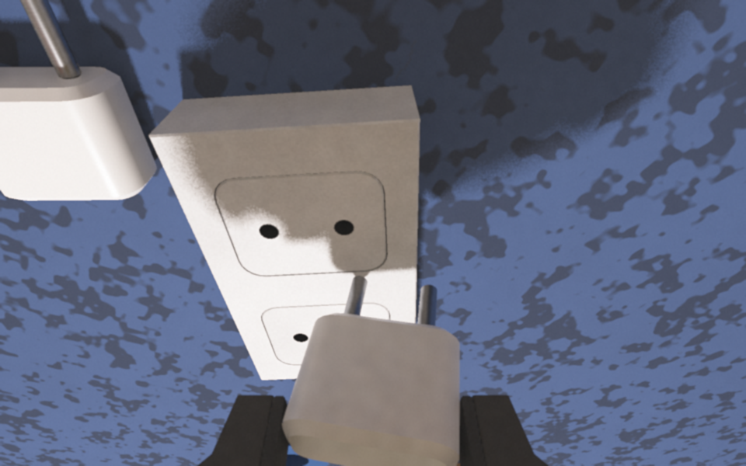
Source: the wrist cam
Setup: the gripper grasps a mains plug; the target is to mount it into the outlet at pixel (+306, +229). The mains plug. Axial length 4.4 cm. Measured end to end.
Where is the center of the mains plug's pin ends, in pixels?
[394, 284]
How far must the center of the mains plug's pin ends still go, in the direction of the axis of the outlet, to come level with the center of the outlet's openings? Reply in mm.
3.3 mm
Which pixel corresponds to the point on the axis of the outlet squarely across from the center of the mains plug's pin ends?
[304, 238]
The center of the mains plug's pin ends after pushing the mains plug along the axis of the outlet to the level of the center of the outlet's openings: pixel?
[393, 275]
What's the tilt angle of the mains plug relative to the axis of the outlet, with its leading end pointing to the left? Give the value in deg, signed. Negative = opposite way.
-10
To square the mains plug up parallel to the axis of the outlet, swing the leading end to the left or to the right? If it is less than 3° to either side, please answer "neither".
left
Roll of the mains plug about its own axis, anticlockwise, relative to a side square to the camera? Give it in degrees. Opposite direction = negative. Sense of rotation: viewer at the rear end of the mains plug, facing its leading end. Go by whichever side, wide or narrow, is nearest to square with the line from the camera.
+4
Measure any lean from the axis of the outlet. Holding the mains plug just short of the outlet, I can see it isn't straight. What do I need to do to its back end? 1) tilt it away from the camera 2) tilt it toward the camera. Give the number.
2
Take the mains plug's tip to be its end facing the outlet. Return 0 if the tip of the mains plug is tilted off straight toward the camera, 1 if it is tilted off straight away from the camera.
0
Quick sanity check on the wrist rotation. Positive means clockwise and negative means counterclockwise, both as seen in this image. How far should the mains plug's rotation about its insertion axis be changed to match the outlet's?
-3°
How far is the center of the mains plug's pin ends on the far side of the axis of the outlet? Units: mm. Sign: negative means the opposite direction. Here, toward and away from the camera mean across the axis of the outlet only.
+15.4
